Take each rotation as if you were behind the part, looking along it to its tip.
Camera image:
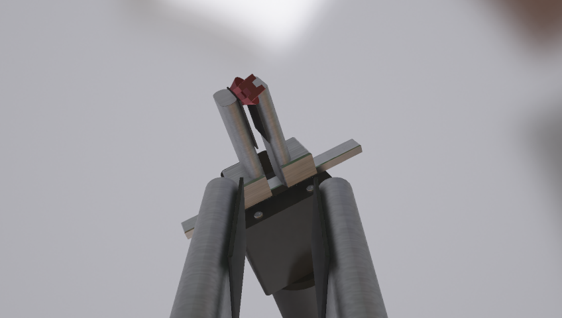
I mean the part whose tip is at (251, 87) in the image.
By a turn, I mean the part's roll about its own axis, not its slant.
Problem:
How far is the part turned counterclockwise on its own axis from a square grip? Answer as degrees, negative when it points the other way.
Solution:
-18
